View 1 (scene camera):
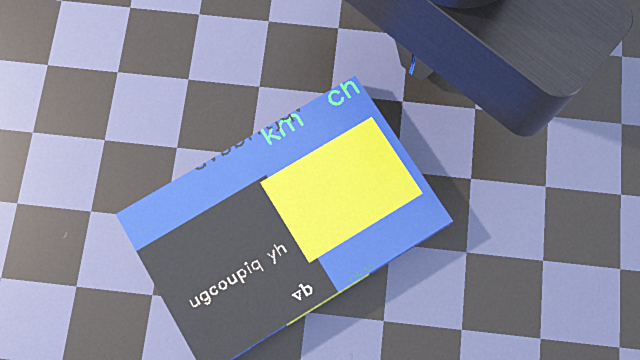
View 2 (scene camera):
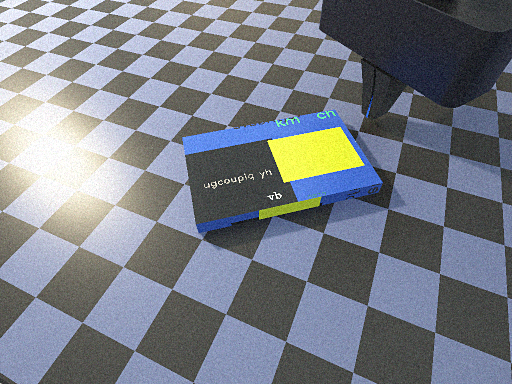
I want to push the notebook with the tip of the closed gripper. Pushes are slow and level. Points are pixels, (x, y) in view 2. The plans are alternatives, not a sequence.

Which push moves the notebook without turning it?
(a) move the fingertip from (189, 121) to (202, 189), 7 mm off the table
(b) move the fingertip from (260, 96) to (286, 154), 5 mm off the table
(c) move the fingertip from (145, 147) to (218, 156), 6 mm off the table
(c)

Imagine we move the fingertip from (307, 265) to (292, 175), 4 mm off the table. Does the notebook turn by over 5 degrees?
Yes.

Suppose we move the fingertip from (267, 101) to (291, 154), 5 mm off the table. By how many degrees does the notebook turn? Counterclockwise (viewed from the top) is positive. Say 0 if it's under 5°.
-14

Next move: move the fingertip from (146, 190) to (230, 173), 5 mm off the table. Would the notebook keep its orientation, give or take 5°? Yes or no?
Yes

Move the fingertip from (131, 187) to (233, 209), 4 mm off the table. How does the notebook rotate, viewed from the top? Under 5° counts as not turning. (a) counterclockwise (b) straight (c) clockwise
a

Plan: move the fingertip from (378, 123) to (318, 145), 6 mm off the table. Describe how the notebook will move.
It slides along with almost no turn.
